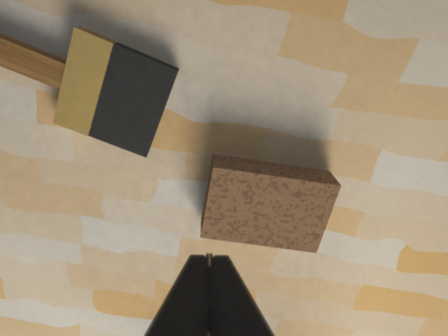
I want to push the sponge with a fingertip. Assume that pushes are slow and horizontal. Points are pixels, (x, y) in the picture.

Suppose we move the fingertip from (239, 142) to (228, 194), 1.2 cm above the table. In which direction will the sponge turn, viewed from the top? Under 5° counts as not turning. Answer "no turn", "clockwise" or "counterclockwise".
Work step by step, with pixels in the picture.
In the picture, it goes mostly down.
The center of mass is at (265, 204).
The push's line passes left of the center of mass.
Pushing down, left of the center of mass, turns it counterclockwise.
Answer: counterclockwise
